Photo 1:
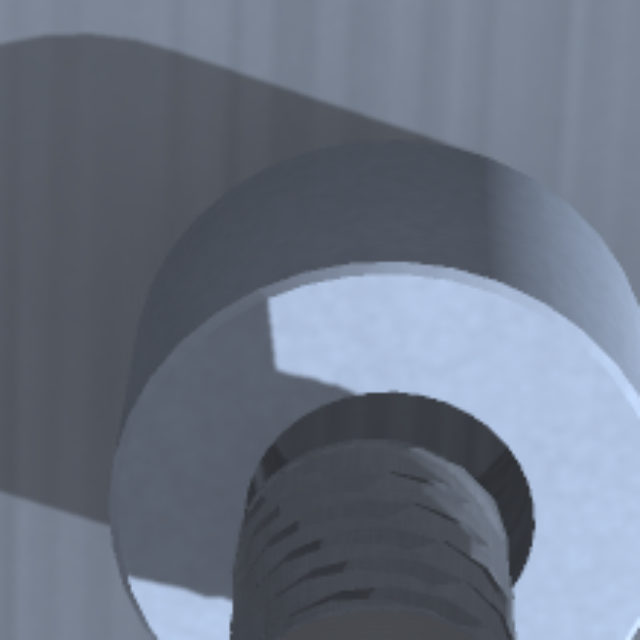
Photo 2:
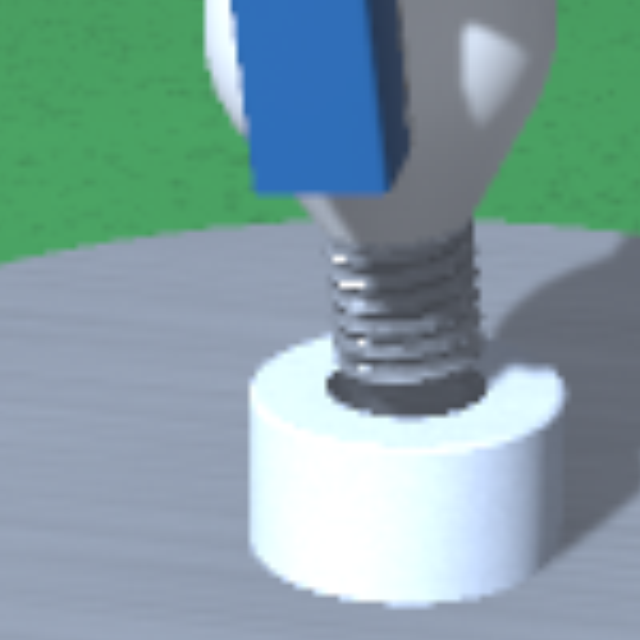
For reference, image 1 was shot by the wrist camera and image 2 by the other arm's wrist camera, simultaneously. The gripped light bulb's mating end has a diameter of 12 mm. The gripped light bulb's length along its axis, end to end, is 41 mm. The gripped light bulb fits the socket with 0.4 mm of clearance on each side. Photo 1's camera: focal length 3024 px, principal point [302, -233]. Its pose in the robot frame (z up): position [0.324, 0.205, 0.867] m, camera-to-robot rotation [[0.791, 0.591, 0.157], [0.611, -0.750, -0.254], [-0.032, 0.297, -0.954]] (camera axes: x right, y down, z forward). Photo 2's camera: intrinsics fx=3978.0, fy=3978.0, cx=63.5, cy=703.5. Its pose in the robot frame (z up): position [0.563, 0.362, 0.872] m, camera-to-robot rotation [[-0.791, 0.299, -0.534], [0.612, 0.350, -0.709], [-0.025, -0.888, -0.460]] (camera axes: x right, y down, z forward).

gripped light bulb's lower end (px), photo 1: [370, 545]
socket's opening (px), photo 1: [389, 521]
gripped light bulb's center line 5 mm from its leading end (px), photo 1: [372, 620]
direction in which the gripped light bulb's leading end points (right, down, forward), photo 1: [0.00, -0.38, 0.92]
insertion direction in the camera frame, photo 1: [0.03, -0.30, 0.95]
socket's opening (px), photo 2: [407, 386]
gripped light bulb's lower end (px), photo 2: [409, 357]
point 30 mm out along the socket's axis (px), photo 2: [412, 16]
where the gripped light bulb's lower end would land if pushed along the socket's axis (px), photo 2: [409, 382]
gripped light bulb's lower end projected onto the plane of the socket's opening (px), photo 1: [370, 520]
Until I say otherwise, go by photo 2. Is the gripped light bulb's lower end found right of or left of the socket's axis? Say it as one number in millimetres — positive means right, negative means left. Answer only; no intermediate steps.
0.2
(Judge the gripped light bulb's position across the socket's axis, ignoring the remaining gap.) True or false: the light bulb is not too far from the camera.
False
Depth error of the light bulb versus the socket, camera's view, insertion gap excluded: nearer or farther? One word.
farther
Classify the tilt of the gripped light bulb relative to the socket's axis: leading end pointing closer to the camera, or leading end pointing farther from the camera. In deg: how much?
farther, 1°
